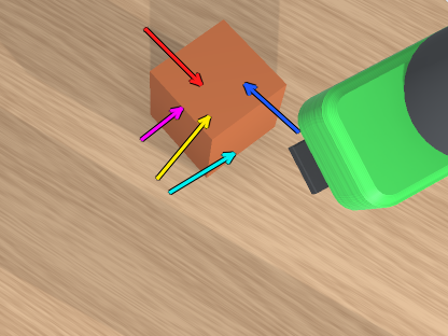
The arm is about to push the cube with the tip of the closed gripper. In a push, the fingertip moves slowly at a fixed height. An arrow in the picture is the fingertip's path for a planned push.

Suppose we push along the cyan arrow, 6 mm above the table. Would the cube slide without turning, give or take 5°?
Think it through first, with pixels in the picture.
The push goes from [170, 192] to [233, 154].
In the picture, it goes mostly right.
The center of mass is at [215, 100]. Projected to the push's height, it's at [212, 116].
The push's line passes below the center of mass.
Pushing right, below the center of mass, turns it counterclockwise.
Answer: No
